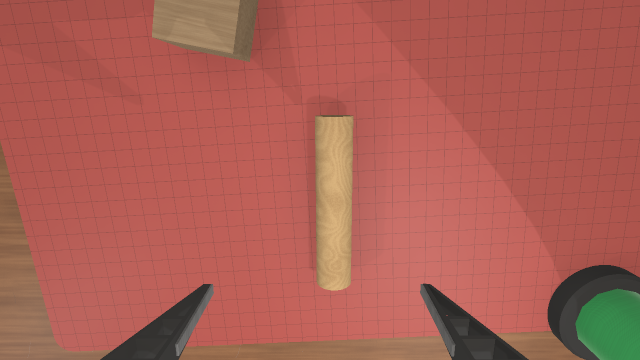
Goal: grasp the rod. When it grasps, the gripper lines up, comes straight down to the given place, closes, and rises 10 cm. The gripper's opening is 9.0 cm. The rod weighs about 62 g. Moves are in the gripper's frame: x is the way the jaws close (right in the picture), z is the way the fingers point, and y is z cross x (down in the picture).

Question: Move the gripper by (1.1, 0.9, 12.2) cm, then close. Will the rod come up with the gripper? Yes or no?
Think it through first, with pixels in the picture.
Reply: Open fingertips: (276, 214) and (390, 214)
Their height above the table: 3.3 cm
Way in: clear.
Between the pads: nothing. They close 0.3 cm short of it.
Answer: No

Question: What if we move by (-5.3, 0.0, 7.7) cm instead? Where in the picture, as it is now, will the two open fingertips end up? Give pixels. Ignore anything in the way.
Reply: (168, 225) and (306, 224)
